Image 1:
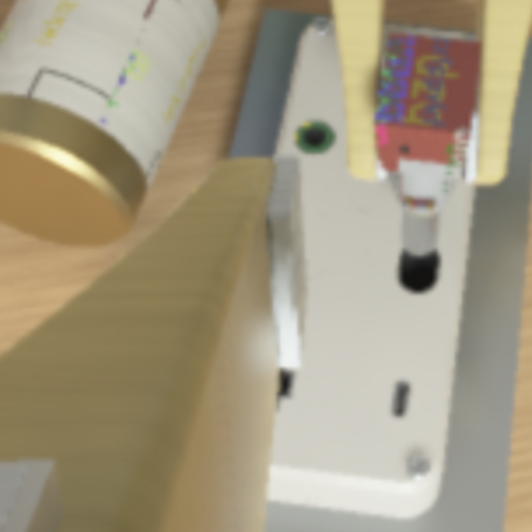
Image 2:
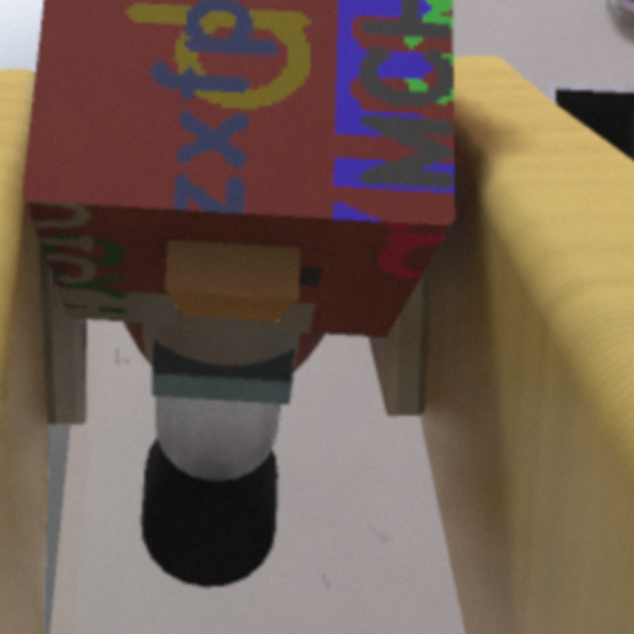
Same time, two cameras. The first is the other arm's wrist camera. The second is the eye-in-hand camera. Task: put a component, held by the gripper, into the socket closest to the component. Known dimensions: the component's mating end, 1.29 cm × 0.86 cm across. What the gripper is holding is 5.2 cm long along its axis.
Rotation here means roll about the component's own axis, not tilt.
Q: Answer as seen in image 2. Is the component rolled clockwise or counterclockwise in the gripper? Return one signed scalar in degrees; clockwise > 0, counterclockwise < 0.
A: 5

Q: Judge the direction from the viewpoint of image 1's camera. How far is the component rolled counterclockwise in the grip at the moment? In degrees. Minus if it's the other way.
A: -5

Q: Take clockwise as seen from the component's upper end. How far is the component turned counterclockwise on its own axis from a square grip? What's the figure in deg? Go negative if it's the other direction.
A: -5
